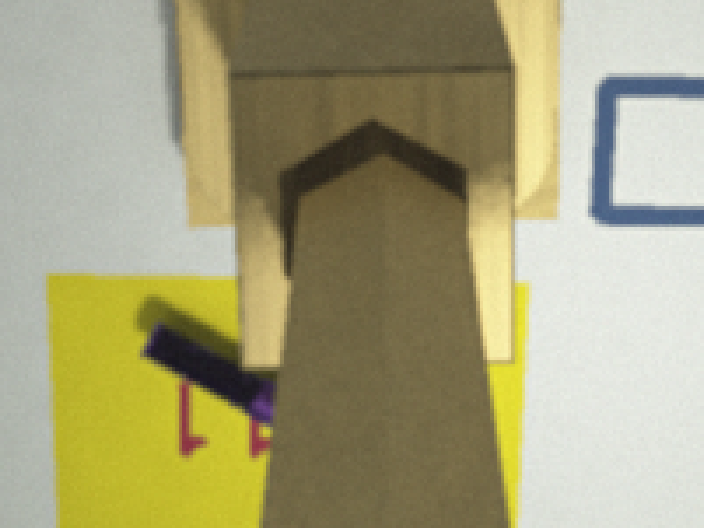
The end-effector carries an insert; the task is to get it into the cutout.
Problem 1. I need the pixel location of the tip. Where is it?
[381, 244]

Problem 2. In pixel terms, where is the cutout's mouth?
[374, 223]

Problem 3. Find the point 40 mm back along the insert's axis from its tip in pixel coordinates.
[382, 441]

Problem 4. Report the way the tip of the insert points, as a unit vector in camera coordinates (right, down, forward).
[0.00, -0.36, 0.93]

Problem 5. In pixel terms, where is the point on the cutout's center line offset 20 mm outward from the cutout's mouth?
[374, 303]

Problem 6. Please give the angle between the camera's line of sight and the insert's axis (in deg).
18.5°

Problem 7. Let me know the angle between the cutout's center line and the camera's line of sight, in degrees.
17.5°

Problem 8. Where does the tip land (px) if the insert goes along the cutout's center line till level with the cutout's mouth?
[381, 236]

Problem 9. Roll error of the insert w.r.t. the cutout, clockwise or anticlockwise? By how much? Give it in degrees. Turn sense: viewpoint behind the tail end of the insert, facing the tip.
Clockwise, 2.9°

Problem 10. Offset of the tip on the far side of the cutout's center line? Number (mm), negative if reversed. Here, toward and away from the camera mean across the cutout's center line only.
1.2

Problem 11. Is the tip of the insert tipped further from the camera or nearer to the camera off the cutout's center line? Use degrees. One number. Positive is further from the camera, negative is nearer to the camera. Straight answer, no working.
-0.3
